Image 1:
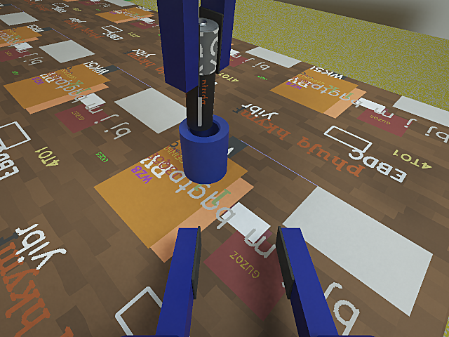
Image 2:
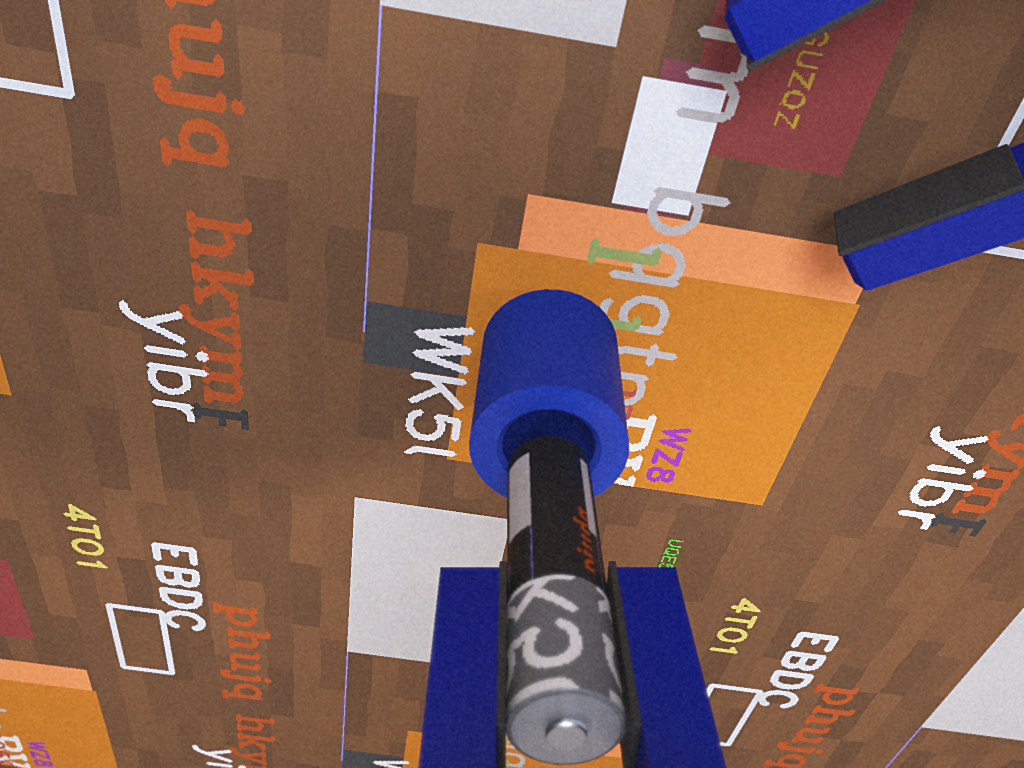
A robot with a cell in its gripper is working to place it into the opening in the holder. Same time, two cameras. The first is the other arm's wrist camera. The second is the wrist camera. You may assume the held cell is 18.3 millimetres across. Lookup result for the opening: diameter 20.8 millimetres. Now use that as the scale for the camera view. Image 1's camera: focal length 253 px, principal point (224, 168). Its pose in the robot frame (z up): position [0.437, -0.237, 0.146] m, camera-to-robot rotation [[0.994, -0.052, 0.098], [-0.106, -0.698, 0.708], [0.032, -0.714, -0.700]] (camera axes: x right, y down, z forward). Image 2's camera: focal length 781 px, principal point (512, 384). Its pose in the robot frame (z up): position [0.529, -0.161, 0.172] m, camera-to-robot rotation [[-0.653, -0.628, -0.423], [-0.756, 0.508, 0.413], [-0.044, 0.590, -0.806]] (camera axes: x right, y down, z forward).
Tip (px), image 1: (199, 122)
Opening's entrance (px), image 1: (204, 127)
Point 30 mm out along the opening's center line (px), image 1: (203, 87)
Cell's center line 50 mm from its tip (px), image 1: (200, 52)
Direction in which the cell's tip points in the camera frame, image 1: [-0.08, 0.65, 0.76]
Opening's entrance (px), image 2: (548, 450)
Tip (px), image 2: (548, 469)
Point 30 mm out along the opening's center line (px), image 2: (547, 553)
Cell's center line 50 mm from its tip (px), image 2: (560, 650)
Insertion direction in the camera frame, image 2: [0.04, -0.59, 0.81]
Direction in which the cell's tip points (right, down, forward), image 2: [0.00, -0.51, 0.86]
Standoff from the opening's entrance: 1.9 mm
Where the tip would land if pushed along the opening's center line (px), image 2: (548, 463)
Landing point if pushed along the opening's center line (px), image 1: (199, 125)
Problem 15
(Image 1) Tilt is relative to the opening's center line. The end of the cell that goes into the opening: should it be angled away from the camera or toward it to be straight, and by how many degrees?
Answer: Toward the camera, 5.4°
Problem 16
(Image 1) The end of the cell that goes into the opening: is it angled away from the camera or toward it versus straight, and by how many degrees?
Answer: Away from the camera, 5.4°
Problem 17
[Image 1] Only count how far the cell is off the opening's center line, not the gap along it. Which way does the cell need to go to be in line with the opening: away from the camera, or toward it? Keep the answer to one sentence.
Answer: It needs to go toward the camera.
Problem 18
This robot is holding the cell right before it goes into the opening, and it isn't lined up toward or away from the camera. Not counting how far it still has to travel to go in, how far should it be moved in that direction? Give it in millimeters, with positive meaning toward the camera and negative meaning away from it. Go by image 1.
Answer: +2.4 mm
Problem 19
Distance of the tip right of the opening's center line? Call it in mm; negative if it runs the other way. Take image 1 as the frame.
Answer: -3.0
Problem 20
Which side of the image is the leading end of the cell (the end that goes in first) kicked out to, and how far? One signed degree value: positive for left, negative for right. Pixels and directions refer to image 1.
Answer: 2.5°
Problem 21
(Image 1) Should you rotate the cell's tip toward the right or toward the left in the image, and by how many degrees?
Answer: Toward the right, 2.5°
